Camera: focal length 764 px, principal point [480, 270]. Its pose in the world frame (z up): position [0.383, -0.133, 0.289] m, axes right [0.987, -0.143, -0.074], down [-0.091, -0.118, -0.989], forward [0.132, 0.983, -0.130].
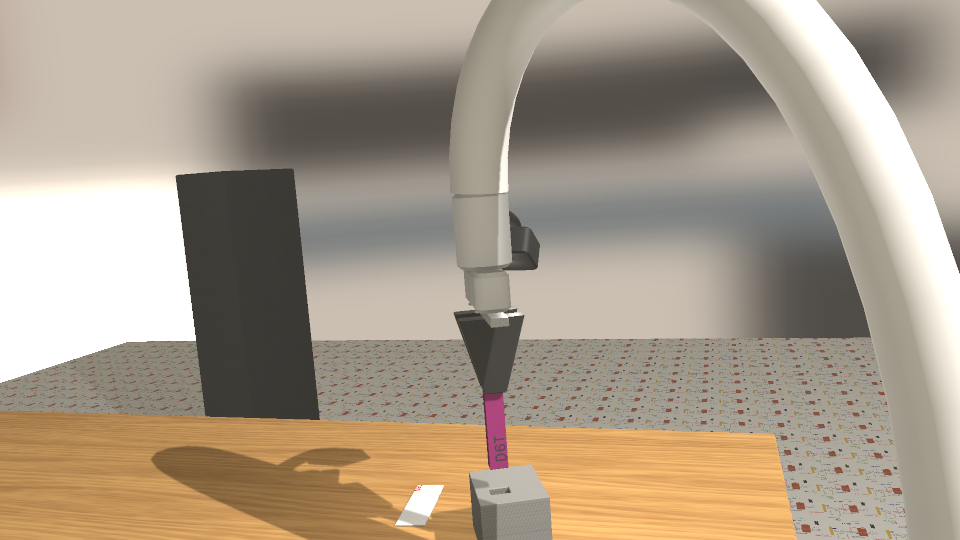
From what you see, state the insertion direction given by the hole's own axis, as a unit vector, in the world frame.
[0.00, 0.00, -1.00]

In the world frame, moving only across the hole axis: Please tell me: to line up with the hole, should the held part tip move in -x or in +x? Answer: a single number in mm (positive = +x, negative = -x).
-0.5

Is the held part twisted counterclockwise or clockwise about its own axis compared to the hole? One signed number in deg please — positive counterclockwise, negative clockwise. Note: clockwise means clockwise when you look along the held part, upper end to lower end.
0

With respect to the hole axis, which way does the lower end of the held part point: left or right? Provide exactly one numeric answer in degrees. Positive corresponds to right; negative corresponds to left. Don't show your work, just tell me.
0

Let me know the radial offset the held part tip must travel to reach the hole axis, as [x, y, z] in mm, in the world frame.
[-0.5, 0.1, 0.0]
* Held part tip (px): [498, 466]
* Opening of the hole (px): [499, 490]
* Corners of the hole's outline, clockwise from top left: [488, 489], [508, 486], [510, 492], [490, 494]
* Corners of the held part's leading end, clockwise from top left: [488, 465], [506, 463], [508, 467], [490, 470]
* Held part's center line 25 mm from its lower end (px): [496, 434]
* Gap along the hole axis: 19.2 mm
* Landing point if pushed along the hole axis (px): [500, 490]
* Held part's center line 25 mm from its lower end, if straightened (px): [496, 434]
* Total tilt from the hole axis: 0 degrees
